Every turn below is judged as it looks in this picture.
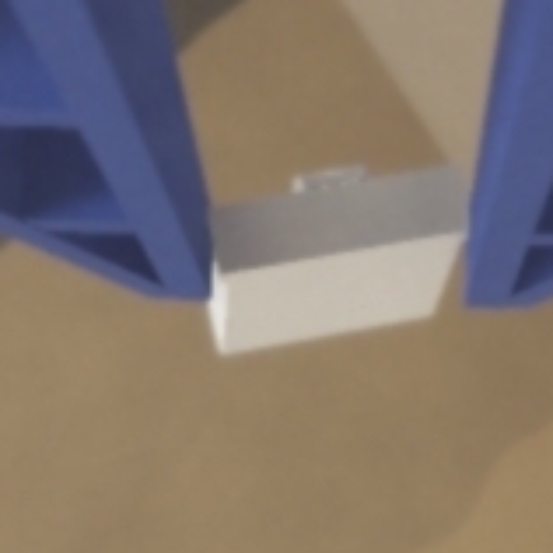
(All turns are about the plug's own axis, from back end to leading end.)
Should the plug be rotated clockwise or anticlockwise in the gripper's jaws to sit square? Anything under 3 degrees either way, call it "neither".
clockwise
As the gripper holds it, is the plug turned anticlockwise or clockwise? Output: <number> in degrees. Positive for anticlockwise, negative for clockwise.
14.1
